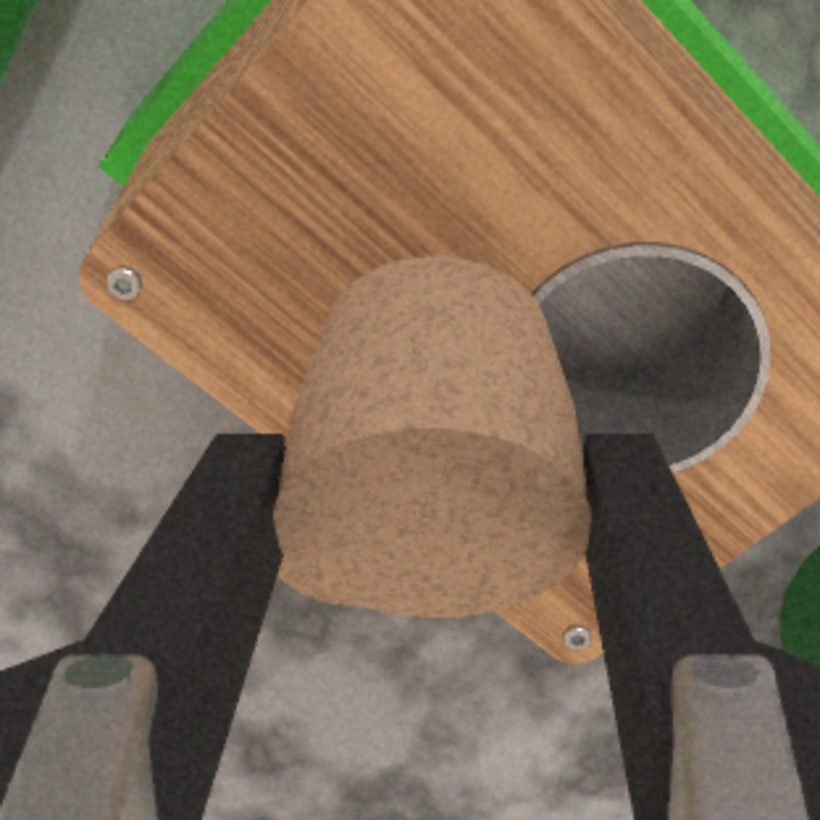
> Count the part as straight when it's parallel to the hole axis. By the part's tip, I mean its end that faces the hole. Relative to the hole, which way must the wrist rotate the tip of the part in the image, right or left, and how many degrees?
Left, 2 degrees

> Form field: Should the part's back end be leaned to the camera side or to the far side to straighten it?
The back end should be leaned 17° to the camera side.

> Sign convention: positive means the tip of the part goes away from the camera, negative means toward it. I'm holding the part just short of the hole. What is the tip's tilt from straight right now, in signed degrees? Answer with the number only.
-17

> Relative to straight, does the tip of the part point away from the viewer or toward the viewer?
toward

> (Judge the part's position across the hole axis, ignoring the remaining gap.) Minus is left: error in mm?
-23.6 mm

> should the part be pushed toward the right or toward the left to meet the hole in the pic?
toward the right

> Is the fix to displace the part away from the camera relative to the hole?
Yes

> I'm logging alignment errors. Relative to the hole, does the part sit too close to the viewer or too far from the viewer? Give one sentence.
It sits too close to the viewer.
